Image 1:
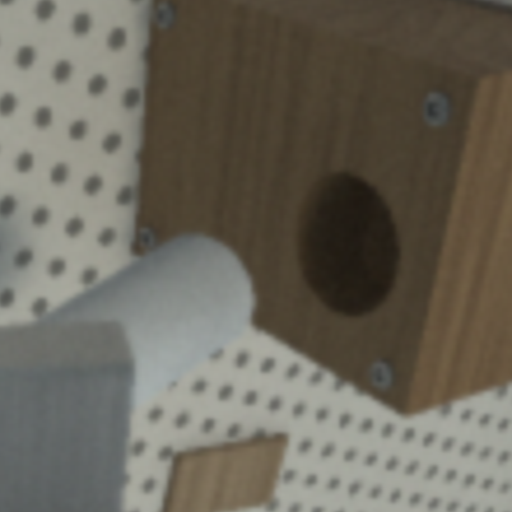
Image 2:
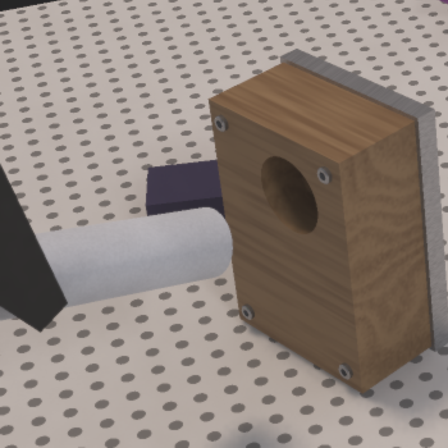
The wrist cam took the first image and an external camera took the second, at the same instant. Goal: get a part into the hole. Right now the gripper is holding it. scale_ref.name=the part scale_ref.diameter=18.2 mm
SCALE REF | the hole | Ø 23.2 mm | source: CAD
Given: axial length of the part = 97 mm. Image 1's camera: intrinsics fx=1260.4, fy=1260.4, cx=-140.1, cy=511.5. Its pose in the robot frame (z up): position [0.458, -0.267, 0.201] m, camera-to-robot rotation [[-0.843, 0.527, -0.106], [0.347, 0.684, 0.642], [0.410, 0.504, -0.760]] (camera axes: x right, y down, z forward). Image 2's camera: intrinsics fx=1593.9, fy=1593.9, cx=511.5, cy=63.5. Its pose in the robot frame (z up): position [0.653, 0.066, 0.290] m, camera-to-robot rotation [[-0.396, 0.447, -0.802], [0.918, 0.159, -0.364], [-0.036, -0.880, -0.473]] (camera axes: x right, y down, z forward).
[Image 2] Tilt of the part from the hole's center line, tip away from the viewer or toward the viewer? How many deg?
14 degrees away

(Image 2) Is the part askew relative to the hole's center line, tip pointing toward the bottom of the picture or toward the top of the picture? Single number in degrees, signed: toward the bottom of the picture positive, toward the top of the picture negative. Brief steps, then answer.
Tip at [208, 242]
30 mm back along its center line: [113, 259]
If it were straight, that would be at [111, 296]
The difference has a component of 31.5 px toward the top of the picture
At about 4.1 px/mm, that's 31.5 / 4.1 = 7.7 mm
Its tail end leans asin(7.7 / 30) = 15° that way, so its tip points toward the bottom of the picture
Answer: 15
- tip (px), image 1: [200, 291]
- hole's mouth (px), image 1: [344, 245]
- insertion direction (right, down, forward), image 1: [0.91, -0.28, 0.31]
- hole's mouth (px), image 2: [289, 195]
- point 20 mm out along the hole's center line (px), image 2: [230, 228]
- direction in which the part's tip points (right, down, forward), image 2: [0.62, -0.05, 0.78]
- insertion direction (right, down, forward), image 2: [0.67, -0.37, 0.64]
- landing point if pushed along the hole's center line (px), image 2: [291, 196]
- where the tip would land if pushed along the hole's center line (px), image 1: [344, 252]
